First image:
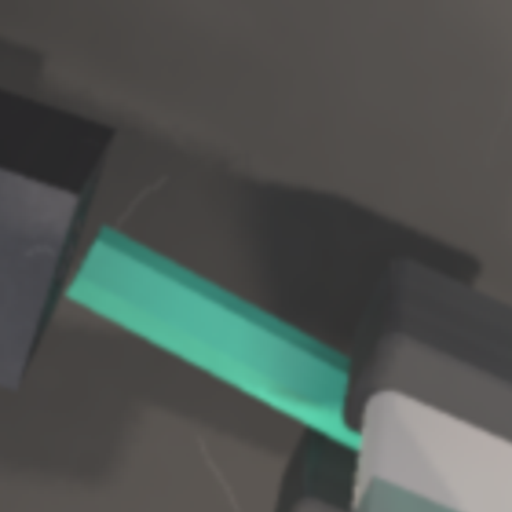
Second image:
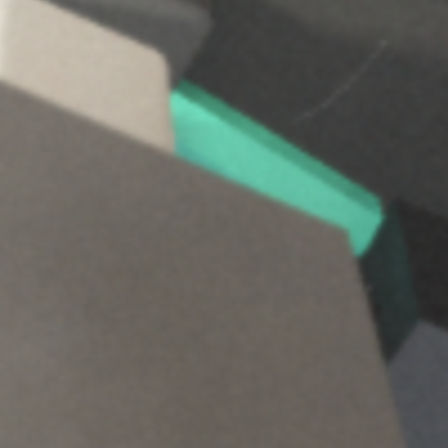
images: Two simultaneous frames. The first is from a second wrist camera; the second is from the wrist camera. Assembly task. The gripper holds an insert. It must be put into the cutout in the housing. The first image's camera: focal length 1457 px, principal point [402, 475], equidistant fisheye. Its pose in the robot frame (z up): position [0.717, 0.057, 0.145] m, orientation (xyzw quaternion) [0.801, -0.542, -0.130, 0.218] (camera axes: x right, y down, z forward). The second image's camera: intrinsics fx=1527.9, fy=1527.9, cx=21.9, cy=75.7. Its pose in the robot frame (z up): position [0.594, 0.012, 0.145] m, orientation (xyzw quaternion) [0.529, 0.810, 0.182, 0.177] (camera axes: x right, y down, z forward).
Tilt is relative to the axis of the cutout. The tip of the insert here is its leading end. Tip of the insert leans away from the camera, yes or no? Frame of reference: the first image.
No
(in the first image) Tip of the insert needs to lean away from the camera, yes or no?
Yes
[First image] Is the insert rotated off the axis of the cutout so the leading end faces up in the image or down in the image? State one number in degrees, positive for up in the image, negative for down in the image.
+9
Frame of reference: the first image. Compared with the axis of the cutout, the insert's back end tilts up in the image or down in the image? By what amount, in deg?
9 deg down
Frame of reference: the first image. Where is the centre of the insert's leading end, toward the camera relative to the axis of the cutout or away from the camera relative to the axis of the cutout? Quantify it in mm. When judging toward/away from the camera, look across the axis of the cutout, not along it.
10.2 mm away
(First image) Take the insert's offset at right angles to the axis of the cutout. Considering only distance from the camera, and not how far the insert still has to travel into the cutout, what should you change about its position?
Move it closer to the camera
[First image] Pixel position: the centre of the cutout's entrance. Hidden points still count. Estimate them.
[67, 254]
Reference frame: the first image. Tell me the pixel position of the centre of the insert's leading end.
[84, 259]
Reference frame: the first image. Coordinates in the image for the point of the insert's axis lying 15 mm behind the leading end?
[227, 336]
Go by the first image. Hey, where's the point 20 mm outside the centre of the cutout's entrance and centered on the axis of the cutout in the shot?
[288, 331]
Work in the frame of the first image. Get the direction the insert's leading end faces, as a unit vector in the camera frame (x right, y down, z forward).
[-0.85, -0.45, -0.28]
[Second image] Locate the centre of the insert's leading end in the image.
[359, 230]
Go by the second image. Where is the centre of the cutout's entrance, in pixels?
[358, 325]
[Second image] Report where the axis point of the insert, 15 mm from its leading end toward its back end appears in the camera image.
[231, 153]
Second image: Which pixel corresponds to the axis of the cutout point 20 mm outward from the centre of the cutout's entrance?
[160, 246]
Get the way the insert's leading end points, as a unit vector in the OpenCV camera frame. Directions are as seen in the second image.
[0.84, 0.50, 0.18]
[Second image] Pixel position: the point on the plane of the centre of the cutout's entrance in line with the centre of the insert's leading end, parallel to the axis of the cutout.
[369, 234]
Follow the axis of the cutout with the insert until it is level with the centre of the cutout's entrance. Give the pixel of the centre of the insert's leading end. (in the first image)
[73, 256]
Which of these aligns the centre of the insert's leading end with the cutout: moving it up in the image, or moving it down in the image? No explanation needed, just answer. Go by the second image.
down
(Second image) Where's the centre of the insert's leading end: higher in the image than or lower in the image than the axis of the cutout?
higher
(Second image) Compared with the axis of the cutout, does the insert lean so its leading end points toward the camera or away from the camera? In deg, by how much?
5 deg away
